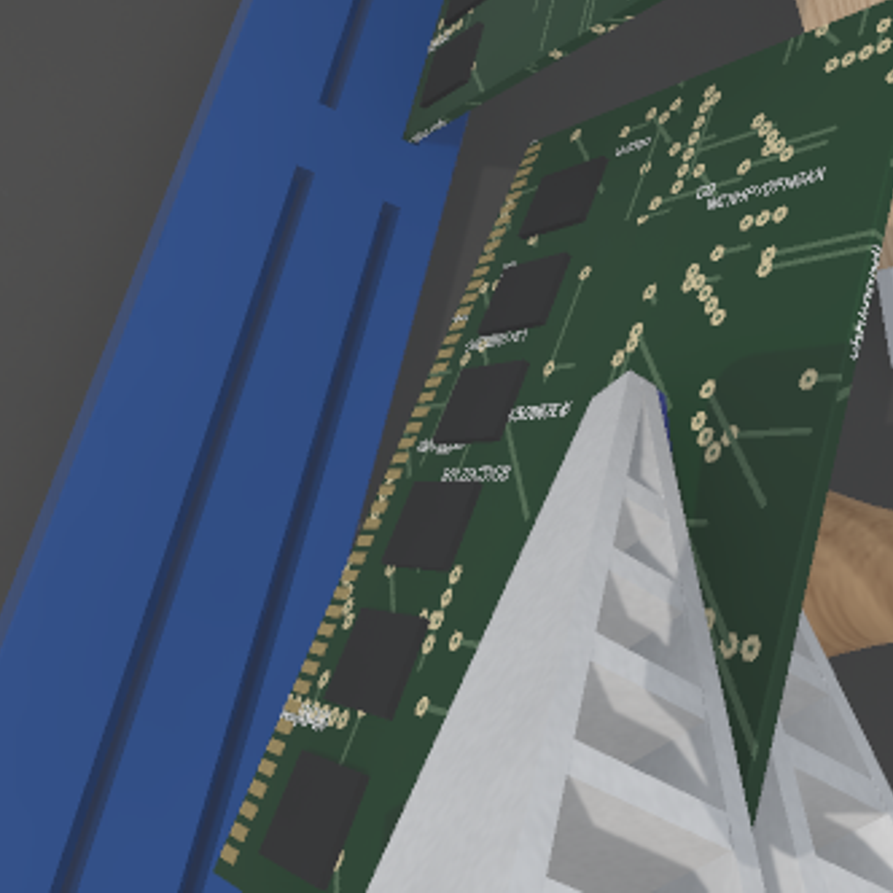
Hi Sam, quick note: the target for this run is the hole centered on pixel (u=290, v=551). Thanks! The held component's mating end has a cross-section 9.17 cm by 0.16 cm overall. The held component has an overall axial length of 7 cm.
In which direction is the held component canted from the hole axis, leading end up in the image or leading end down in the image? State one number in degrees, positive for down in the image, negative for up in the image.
-1

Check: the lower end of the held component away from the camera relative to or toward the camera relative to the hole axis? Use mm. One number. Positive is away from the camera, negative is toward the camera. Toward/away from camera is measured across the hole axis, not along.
9.7
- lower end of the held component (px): (402, 447)
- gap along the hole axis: 10.8 mm

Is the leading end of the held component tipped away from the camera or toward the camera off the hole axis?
toward
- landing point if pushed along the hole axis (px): (367, 451)

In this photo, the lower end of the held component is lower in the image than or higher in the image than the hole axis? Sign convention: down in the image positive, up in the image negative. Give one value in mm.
-11.5
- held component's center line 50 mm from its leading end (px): (671, 430)
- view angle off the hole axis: 21°

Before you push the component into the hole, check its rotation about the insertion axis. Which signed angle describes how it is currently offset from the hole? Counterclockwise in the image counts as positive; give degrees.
-10°

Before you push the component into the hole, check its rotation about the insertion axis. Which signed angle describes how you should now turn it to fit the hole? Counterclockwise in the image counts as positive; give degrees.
+10°
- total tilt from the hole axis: 3°
